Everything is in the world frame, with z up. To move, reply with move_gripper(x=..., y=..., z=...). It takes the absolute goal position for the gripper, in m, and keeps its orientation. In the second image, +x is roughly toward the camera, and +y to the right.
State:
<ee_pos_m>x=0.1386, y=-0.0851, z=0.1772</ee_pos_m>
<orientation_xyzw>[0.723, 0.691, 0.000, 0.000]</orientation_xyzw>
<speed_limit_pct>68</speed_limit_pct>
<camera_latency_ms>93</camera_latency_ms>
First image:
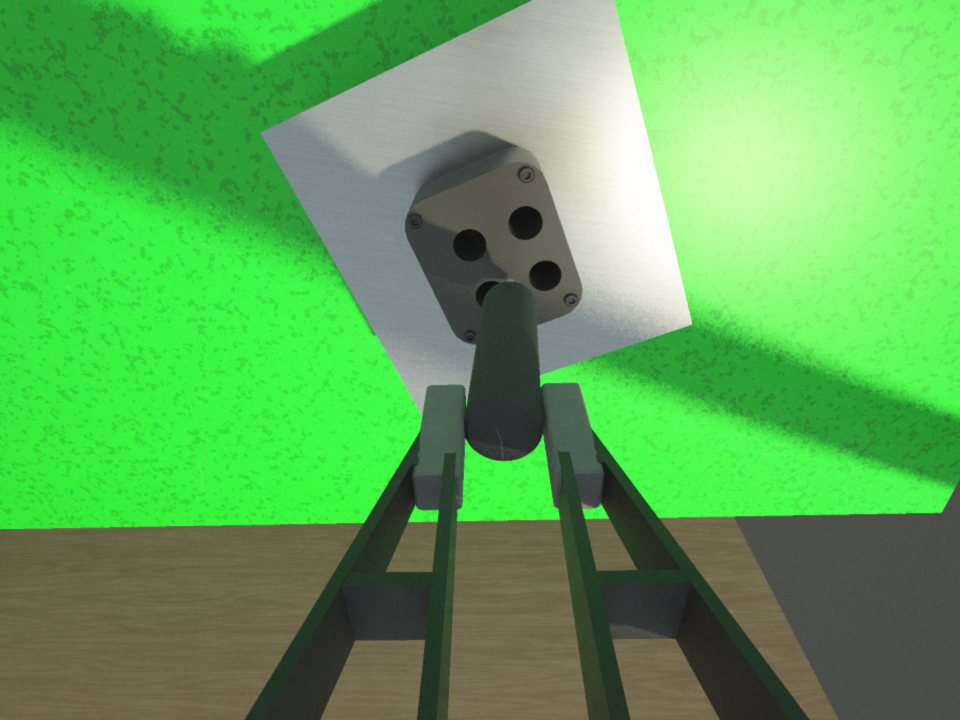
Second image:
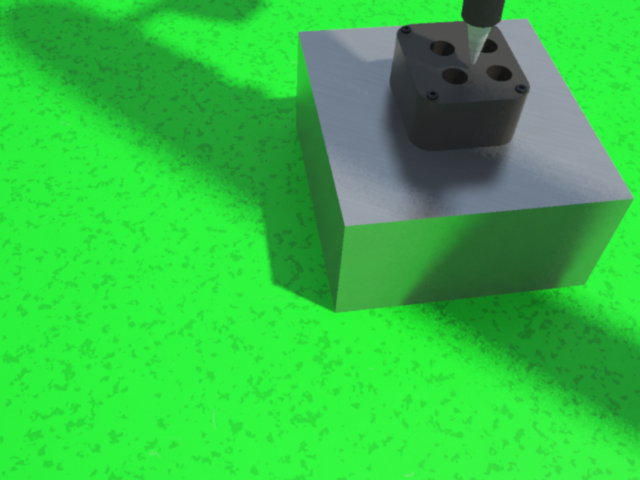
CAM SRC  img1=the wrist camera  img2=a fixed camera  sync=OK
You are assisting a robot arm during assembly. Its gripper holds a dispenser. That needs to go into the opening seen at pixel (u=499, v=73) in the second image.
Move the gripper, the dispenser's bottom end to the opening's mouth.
move_gripper(x=0.1388, y=-0.0722, z=0.1734)

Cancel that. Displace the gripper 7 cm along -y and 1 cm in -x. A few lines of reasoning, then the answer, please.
Now at x=0.1386, y=-0.0851, z=0.1772
Move by x=-0.0100, y=-0.0700, z=0.0000
x: 0.1386 - 0.0100 = 0.1286
y: -0.0851 - 0.0700 = -0.1551
z: 0.1772 + 0.0000 = 0.1772
Answer: move_gripper(x=0.1286, y=-0.1551, z=0.1772)
